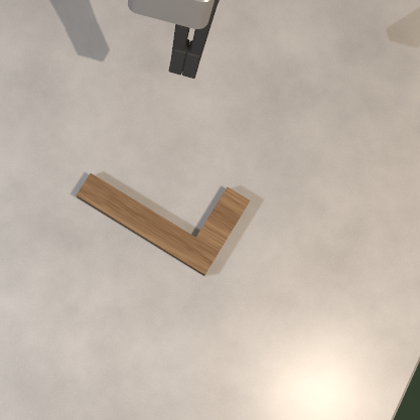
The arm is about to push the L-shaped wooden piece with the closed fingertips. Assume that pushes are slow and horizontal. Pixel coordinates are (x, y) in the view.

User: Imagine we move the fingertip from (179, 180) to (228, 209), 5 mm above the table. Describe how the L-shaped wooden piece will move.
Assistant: It slides, and turns clockwise by about 15° (seen from above).
